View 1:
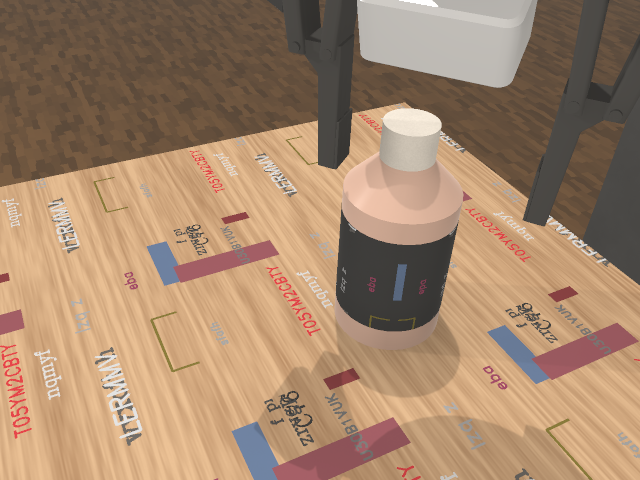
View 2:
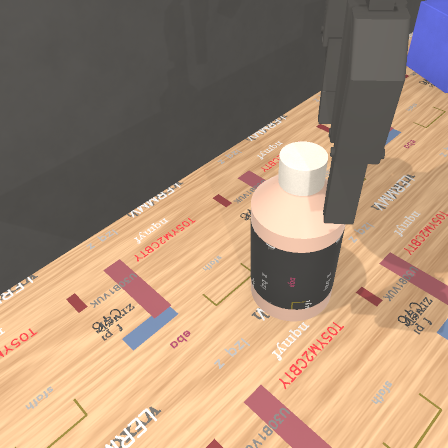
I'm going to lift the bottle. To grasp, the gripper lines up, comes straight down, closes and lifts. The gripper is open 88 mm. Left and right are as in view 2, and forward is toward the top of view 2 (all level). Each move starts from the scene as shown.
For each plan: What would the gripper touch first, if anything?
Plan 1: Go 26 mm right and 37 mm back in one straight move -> Nothing
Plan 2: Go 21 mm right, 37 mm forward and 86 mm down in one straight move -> The bottle
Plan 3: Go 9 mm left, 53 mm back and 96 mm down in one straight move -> The bottle
